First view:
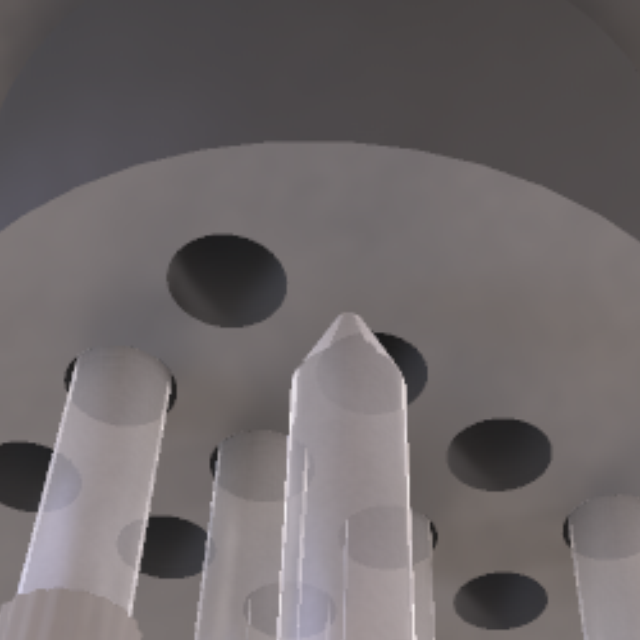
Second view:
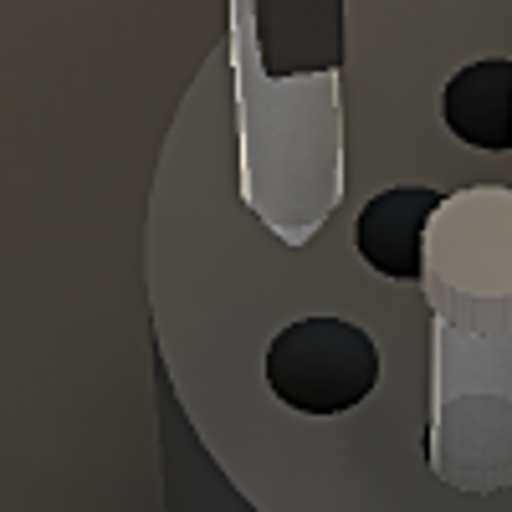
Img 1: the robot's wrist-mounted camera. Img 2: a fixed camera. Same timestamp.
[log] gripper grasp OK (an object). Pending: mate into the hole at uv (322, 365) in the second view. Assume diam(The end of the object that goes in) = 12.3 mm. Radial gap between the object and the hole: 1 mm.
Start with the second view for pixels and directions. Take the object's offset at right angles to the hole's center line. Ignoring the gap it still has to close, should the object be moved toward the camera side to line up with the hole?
Yes
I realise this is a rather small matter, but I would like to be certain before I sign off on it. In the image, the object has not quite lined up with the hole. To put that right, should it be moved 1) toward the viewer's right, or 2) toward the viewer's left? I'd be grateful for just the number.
1
